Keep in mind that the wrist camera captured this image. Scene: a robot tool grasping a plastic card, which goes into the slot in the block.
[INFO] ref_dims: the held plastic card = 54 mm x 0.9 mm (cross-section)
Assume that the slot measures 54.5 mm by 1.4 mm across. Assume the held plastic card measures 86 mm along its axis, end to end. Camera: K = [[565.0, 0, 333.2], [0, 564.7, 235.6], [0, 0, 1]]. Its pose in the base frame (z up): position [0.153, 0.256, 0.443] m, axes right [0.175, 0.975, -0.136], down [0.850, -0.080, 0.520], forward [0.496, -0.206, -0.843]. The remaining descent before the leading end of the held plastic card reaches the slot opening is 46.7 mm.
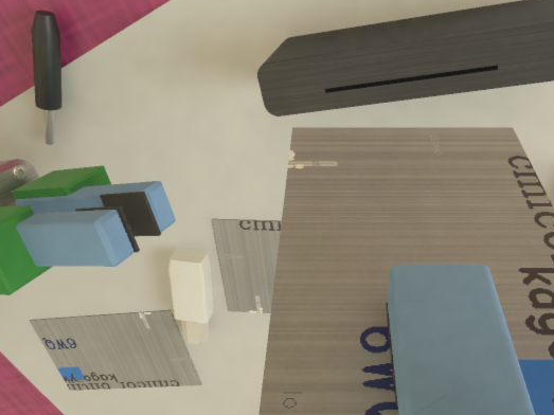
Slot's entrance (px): (408, 79)
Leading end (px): (402, 128)
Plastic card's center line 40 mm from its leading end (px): (422, 230)
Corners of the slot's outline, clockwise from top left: (327, 88), (494, 65), (495, 70), (328, 92)
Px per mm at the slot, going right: 3.2
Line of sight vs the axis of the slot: 16 degrees
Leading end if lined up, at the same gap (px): (404, 133)
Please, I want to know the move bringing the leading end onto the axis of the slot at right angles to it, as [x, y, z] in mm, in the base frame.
[1.3, 0.3, 0.0]
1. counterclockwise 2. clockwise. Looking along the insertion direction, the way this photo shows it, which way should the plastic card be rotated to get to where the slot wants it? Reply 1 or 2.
1
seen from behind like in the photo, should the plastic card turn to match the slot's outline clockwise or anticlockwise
anticlockwise
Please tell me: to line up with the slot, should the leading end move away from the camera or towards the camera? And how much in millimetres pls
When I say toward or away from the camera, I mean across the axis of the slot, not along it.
Away, 1.2 mm
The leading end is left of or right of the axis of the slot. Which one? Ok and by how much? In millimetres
Left, 0.6 mm
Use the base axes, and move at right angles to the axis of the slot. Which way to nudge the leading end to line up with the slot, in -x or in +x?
+x
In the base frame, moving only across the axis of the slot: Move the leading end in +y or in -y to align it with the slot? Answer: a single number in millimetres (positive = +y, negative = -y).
0.3
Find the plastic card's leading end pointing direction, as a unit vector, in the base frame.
[-0.15, -0.11, -0.98]
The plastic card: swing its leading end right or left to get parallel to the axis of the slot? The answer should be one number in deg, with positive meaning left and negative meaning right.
-8
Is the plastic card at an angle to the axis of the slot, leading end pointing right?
No
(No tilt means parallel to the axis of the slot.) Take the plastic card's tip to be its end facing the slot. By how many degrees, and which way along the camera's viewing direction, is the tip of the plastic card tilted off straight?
7° toward the camera
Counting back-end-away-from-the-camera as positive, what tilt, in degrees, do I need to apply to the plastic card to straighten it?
-7 degrees
